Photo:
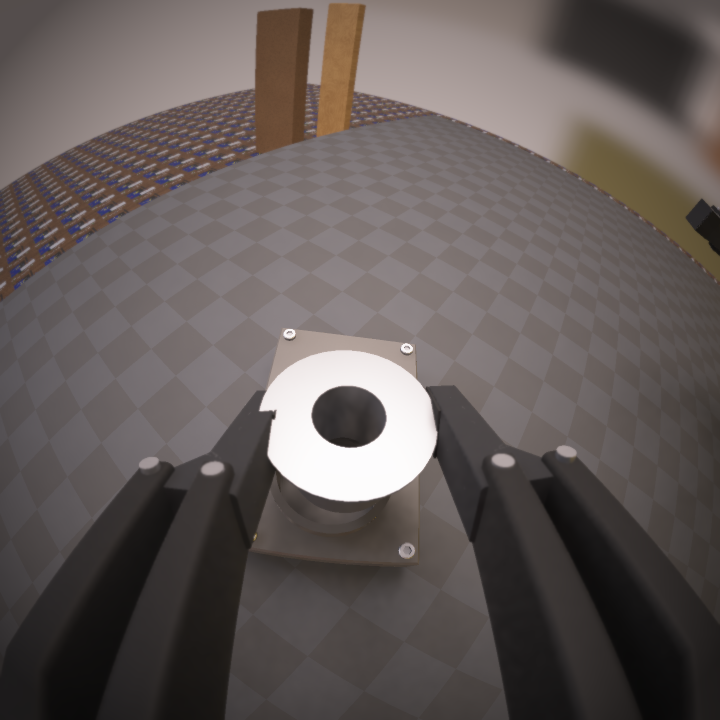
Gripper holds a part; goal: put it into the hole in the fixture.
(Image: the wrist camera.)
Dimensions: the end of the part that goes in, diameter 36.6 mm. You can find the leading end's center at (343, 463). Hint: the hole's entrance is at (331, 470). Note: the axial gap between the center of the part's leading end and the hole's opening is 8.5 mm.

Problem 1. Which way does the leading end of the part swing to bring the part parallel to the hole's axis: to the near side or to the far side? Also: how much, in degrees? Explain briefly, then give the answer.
If it were straight, the part would be seen about 19° from end-on
It's seen about 26° from end-on
Its tail end leans 26 - 19 = 7° to the far side, so its leading end points to the near side
So: 7 deg to the far side
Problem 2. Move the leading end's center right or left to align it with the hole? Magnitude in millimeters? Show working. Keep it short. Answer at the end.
Leading end at (343, 463), hole at (331, 470)
Gap along the axis ≈ 8.5 mm
Pushed straight in, it lands at (341, 470)
Its miss has a component of 9.9 px right
Scale that way ≈ 2.72 px/mm
Offset = 9.9 / 2.72 = 3.6 mm
So: 3.6 mm left
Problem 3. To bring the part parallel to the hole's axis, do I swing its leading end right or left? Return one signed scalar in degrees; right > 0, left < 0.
-3
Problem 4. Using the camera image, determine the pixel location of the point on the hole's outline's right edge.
(385, 480)
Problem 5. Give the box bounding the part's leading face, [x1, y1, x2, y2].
[290, 419, 395, 512]
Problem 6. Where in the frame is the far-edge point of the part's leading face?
(351, 420)
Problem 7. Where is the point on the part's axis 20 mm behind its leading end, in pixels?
(346, 434)
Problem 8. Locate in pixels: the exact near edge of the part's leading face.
(333, 512)
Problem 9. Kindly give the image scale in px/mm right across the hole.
2.7
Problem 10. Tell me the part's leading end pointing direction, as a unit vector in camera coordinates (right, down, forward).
[-0.09, 0.68, 0.72]
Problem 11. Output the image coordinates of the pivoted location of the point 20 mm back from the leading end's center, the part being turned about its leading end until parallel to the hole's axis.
(348, 441)
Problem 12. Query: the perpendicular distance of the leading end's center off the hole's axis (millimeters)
3.7
